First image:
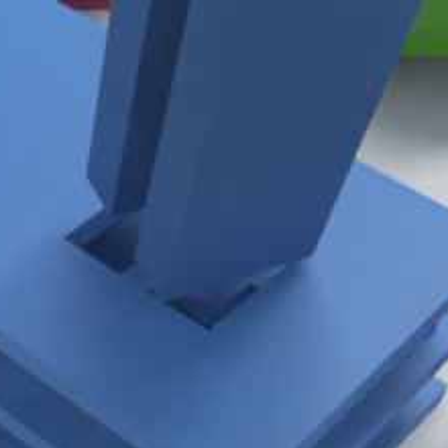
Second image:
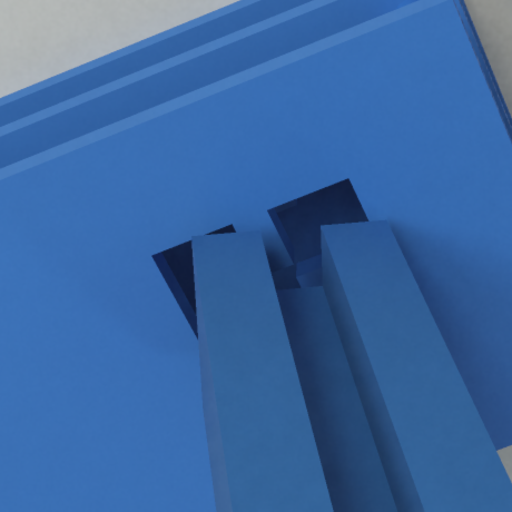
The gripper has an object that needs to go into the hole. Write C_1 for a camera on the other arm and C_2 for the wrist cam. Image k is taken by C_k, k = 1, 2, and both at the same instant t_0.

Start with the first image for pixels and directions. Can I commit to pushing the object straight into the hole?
No. Tilt the object's rear end 7.0° left and 5.6° away from the camera, pivoting on its tip. Twist it 22.2° counterclockwise, as seen from its rear end. Then slide it straight in.
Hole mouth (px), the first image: [194, 234]
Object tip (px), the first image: [196, 221]
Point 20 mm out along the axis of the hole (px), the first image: [209, 97]
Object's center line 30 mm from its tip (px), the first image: [254, 17]
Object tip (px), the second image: [292, 311]
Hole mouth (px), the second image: [293, 303]
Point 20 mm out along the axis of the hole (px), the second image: [288, 401]
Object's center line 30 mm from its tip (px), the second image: [332, 454]
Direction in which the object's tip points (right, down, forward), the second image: [-0.22, -0.36, 0.91]
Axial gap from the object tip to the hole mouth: 2.1 mm
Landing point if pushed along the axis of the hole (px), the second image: [293, 302]
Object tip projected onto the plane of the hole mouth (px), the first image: [195, 234]
